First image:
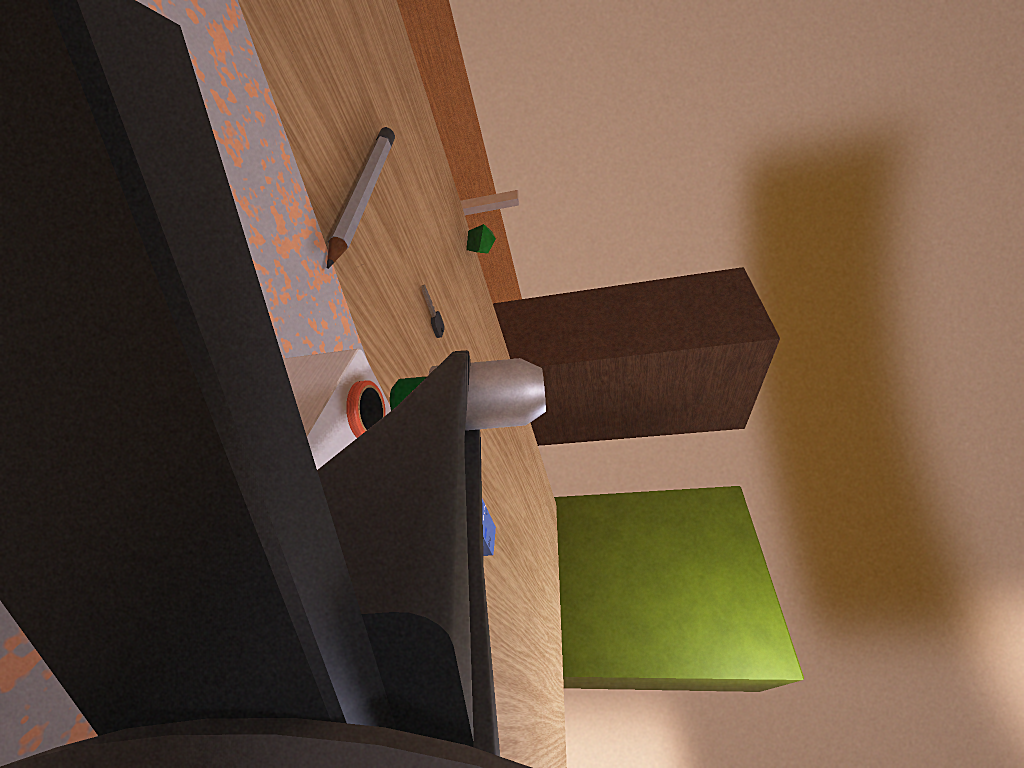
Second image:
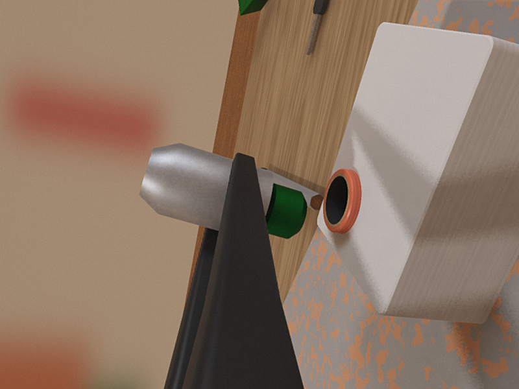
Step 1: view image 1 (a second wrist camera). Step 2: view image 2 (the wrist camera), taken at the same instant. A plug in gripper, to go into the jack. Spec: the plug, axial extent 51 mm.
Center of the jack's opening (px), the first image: (371, 410)
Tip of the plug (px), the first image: (395, 402)
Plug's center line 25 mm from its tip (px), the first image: (468, 396)
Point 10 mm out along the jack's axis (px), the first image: (397, 407)
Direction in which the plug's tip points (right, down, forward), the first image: [-1.00, 0.09, 0.03]
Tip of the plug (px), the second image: (300, 217)
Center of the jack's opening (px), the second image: (336, 200)
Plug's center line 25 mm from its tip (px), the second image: (227, 195)
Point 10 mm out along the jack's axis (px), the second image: (309, 195)
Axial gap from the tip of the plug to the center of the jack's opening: 13 mm
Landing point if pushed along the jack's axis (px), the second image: (335, 222)
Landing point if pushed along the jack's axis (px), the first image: (360, 406)

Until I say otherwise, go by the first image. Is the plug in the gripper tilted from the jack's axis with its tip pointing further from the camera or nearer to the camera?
Nearer

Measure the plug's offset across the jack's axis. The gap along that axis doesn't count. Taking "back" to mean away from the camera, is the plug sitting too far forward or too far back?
too far forward

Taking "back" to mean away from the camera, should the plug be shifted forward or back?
back
